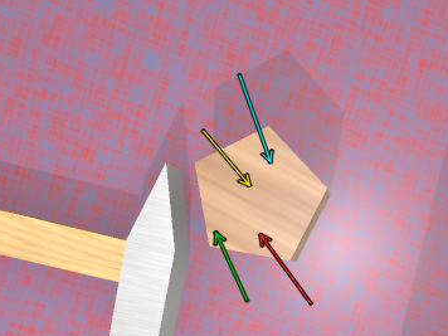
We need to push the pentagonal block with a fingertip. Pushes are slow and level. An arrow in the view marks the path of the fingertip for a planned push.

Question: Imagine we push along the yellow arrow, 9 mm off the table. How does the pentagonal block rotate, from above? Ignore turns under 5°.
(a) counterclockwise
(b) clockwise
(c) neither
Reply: c
